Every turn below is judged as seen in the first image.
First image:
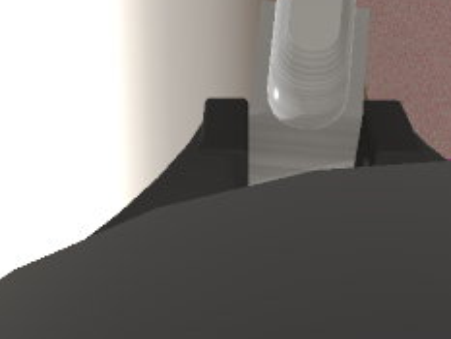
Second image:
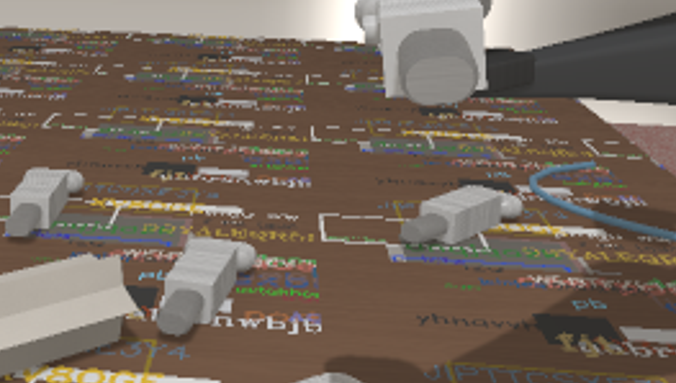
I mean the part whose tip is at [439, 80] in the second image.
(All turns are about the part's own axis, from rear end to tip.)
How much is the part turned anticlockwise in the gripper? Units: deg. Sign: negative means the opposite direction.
-5.0
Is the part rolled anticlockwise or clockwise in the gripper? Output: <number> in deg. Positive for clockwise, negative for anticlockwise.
+5.0
